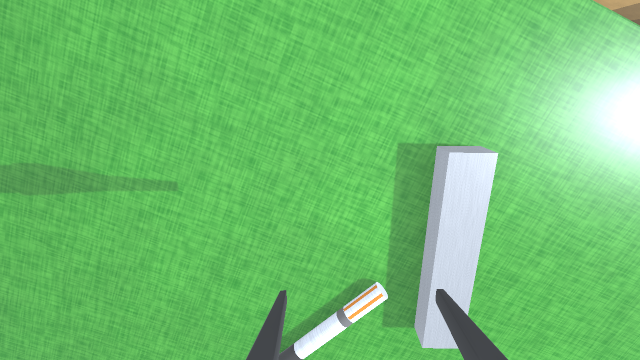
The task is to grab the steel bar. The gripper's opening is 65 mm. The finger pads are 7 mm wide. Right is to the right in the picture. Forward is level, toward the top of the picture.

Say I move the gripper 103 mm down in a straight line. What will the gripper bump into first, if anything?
Nothing
